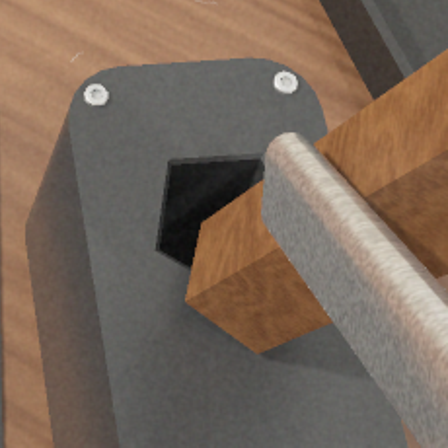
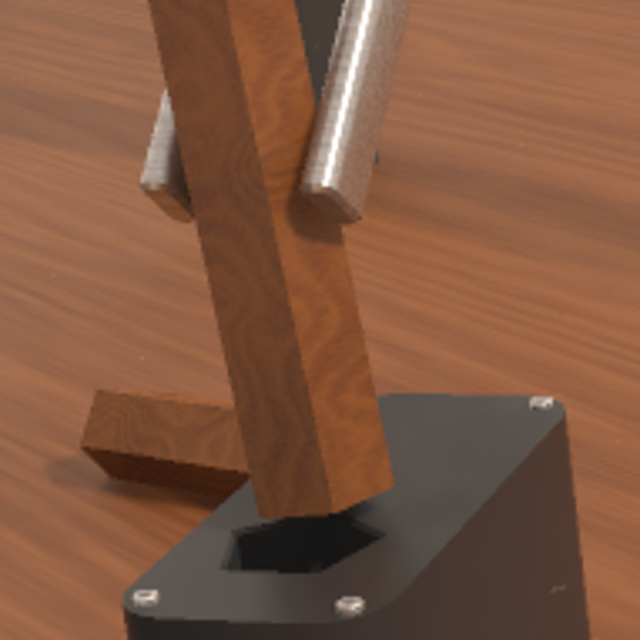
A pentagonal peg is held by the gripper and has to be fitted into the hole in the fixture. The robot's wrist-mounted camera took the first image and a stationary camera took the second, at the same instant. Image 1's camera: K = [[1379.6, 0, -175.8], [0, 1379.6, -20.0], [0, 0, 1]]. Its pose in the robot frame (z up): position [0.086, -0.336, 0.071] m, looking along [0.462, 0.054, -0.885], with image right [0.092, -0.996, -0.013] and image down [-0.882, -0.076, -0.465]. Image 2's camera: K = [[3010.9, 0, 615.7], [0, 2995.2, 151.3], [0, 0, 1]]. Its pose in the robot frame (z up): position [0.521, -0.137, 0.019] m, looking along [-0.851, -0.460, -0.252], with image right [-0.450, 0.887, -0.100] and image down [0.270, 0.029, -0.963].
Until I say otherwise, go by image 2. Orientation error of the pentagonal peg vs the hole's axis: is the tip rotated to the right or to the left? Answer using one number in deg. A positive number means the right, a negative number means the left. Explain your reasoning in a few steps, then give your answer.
Tip at (324, 497)
50 mm back along its center line: (259, 192)
If it were straight, that would be at (284, 195)
The difference has a component of 23.5 px to the left
At about 6.51 px/mm, that's 23.5 / 6.51 = 3.6 mm
Its top leans asin(3.6 / 50) = 4° that way, so its tip points to the right
So: 4
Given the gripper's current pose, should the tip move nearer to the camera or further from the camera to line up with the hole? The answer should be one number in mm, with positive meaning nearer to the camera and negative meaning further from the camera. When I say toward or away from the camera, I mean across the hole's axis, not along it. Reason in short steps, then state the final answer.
Image 2: tip at (324, 497), hole at (298, 543)
Image 1: tip at (248, 281), hole at (229, 220)
Let g be the gap along the axis, d the offset away from image 2's camera, and s the offset to the right in image 2
s ≈ 5.0 mm
In image 2 it looks 6.5 mm out along the axis: 0.93 g + 0.36 d = 6.5
In image 1 it looks 8.0 mm across the axis (right is positive): 0.95 d - 0.31 s = 8.0
Solving: g = 3.1 mm, d = 10.1 mm
So: 10.1
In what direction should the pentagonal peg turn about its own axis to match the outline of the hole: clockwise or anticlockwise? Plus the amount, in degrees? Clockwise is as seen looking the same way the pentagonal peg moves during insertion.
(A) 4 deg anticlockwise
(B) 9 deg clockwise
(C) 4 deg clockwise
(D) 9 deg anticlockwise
A
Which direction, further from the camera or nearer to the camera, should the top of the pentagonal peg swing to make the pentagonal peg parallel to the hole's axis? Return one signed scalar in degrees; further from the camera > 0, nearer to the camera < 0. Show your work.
If it were straight, the pentagonal peg would be seen about 70° from end-on
It's seen about 76° from end-on
Its top leans 76 - 70 = 6° further from the camera, so its tip points nearer to the camera
So: -6
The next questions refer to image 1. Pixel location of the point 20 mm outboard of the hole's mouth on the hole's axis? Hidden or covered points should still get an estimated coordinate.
(261, 179)
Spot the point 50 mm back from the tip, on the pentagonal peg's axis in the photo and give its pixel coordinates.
(398, 198)
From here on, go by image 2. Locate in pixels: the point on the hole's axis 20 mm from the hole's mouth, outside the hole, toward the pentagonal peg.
(281, 422)
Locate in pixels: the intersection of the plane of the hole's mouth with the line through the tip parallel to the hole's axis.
(326, 515)
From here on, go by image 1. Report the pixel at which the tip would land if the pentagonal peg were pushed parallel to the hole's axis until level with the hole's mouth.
(243, 286)
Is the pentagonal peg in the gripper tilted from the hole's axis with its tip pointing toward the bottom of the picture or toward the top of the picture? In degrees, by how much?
up, 3 deg
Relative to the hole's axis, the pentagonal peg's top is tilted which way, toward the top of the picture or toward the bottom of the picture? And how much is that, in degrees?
down, 3 deg
